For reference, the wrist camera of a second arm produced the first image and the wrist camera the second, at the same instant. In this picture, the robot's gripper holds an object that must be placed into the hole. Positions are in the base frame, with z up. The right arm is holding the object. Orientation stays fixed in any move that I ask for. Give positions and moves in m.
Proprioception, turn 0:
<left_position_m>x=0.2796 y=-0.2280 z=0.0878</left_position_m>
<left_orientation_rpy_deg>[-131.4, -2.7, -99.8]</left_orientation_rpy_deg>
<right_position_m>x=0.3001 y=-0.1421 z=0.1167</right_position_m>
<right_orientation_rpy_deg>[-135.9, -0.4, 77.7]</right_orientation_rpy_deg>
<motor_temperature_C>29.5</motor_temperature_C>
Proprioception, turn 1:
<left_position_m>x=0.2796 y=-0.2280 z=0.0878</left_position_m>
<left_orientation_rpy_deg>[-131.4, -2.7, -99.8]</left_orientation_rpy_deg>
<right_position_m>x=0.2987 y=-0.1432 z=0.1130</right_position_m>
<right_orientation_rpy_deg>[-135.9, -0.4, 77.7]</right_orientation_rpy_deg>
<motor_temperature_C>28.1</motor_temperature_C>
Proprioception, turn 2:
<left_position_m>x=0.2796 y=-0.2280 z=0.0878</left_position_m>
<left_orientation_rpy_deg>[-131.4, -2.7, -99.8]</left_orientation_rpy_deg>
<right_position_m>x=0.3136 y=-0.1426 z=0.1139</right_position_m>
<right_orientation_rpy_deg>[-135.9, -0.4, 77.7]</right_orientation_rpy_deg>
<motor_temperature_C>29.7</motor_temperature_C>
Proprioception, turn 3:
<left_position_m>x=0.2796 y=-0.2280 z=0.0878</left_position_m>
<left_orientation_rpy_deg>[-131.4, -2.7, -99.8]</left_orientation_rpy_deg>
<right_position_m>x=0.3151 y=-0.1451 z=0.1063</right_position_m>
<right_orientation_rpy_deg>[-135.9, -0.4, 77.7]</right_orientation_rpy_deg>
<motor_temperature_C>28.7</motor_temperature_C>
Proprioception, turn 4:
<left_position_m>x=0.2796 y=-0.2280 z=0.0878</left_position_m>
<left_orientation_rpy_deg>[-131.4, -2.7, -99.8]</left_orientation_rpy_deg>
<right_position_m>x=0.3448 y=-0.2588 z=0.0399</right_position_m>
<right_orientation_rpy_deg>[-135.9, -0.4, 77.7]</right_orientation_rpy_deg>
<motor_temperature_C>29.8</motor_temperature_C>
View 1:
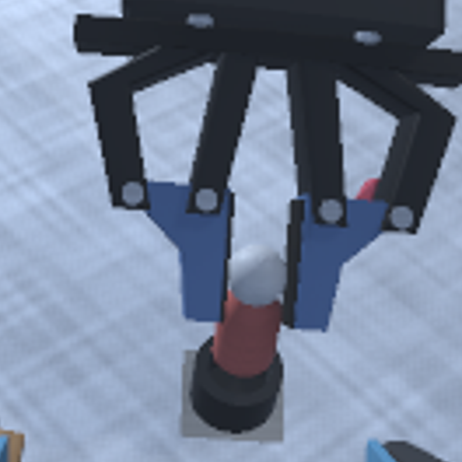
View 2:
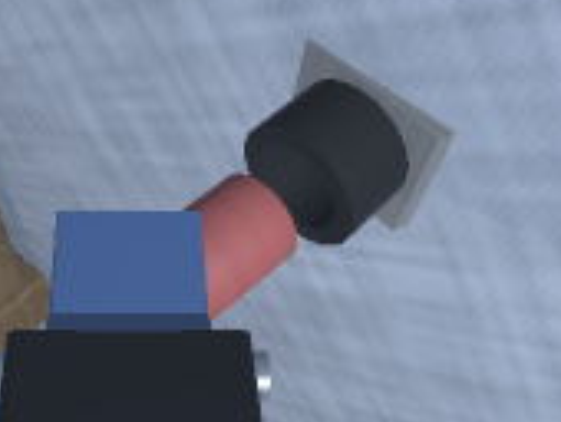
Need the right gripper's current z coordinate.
0.0399
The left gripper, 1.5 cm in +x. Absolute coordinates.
x=0.2946 y=-0.2280 z=0.0878
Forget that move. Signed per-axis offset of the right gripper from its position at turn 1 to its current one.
x=0.0461 y=-0.1156 z=-0.0731
